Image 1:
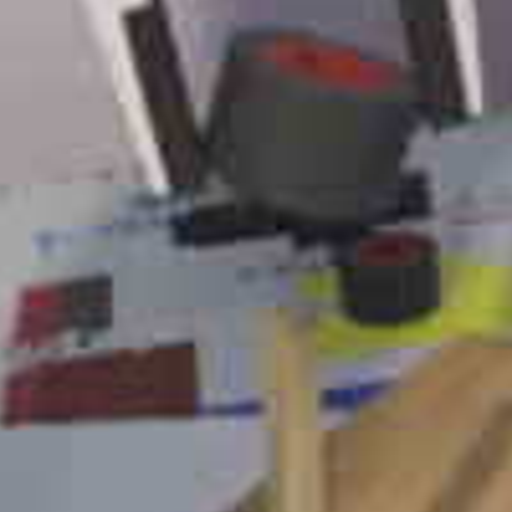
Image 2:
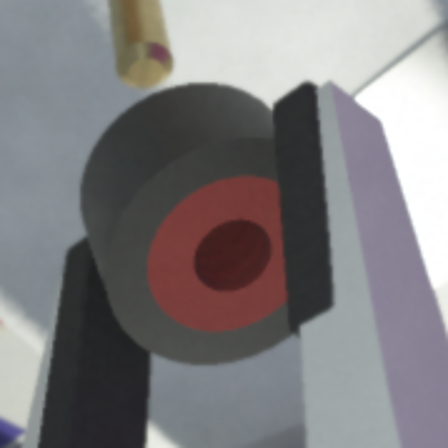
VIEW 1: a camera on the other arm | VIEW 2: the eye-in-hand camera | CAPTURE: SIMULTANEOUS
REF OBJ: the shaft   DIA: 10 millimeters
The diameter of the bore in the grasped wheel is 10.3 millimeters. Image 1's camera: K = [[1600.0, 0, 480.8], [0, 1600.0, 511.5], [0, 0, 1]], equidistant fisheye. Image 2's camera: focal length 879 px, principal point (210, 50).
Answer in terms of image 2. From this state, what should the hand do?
Swing the grasped wheel's back end 10° left and 14° away from the camera, pivoting on its leading end. Move the grasped wheel 3.5 mm left and 1.3 mm toward the camera. Then slide it straight on.
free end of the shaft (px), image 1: (287, 311)
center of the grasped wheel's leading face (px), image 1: (295, 177)
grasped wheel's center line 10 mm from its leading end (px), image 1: (311, 120)
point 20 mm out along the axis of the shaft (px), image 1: (283, 206)
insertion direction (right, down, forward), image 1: [-0.03, 0.79, 0.62]
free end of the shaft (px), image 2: (146, 72)
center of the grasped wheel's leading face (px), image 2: (189, 184)
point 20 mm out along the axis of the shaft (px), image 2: (159, 151)
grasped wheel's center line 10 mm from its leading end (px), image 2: (210, 218)
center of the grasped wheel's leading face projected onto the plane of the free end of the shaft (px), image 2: (167, 75)
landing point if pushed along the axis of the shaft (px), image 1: (299, 320)
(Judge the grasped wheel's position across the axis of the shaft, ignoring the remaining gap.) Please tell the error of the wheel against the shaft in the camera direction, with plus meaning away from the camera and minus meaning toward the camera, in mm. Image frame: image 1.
-3.1 mm
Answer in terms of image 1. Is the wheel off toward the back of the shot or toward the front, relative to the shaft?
Toward the front
